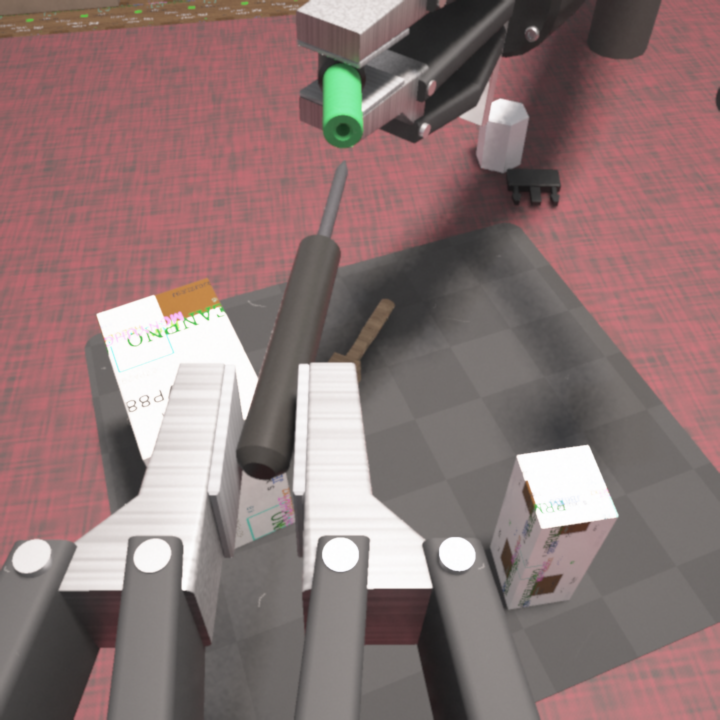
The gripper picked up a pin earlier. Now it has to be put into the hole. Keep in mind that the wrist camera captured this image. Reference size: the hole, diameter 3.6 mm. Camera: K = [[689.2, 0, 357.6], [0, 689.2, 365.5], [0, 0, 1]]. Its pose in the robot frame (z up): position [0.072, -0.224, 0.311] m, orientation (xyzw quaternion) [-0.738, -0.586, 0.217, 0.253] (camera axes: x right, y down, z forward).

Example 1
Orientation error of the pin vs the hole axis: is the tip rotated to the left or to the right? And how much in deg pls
right, 10°

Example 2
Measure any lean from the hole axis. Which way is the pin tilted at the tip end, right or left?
Right

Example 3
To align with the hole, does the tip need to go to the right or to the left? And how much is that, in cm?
left, 0.03 cm

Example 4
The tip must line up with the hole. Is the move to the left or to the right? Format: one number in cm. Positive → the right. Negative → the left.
-0.03

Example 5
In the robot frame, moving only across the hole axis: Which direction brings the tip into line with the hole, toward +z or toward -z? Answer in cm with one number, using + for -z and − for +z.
-0.40
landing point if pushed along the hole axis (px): (344, 145)
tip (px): (344, 160)

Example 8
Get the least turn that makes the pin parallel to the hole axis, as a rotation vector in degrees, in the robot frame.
[0, 2, 10]

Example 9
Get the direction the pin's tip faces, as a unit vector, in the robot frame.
[-0.93, 0.36, -0.02]

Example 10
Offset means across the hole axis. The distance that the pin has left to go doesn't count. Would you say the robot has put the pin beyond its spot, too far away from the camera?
Yes

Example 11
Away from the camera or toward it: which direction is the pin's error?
Away from the camera.
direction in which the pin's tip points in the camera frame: [0.14, -0.76, 0.64]

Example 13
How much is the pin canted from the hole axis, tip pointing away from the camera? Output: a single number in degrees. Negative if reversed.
1

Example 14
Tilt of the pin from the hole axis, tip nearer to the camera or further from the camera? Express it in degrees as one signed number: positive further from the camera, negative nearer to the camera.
1
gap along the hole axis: 0.65 cm
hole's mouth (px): (343, 131)
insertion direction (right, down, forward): [-0.03, -0.78, 0.63]
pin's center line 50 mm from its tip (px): (306, 299)
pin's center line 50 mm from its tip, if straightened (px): (348, 305)
